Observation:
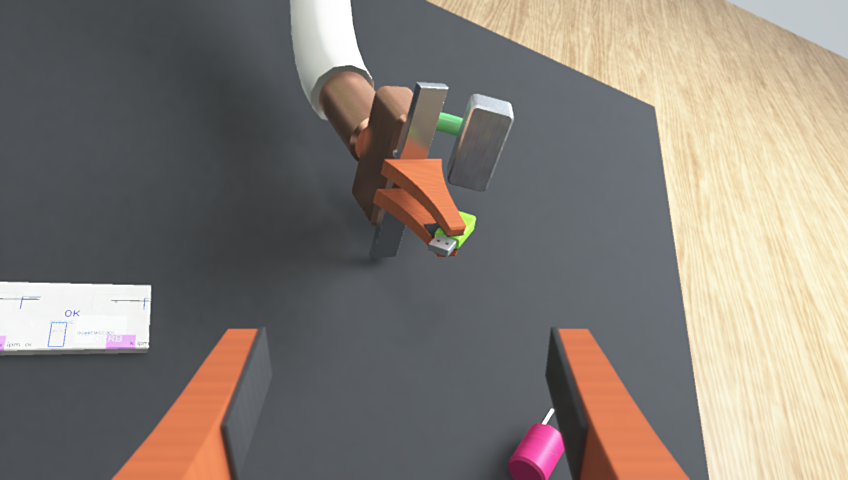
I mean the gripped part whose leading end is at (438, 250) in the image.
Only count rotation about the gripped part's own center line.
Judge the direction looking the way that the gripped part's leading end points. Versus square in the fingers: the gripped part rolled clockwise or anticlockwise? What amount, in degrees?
9.6 degrees clockwise
